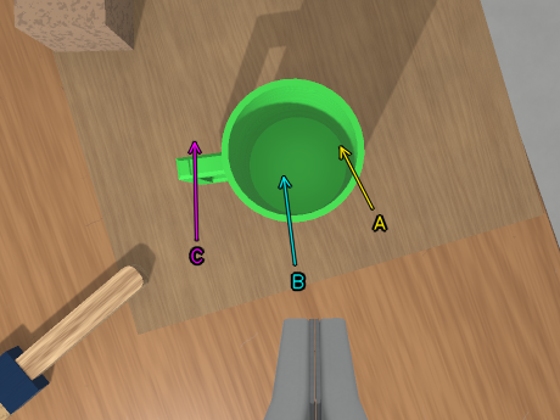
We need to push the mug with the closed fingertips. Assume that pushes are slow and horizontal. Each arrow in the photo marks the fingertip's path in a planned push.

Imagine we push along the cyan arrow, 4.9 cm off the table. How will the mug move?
It slides along with almost no turn.
